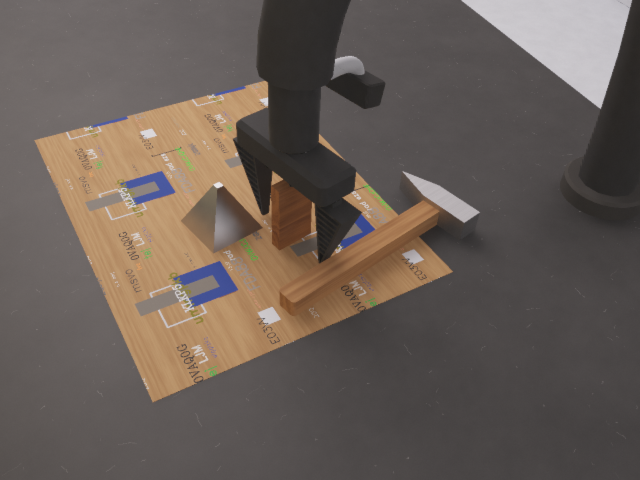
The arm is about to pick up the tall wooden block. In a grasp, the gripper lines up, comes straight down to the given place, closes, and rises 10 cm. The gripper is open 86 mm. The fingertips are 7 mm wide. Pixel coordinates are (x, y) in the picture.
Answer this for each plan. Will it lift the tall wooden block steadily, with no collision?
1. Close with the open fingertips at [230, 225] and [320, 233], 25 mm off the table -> No.
